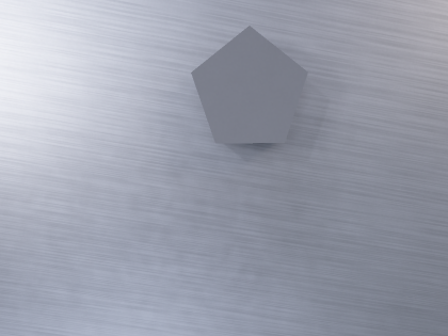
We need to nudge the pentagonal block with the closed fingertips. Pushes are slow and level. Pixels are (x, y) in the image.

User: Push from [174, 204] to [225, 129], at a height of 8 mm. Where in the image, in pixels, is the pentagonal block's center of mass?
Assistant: [249, 94]

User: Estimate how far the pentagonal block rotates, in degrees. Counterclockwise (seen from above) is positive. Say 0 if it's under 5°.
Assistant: 0
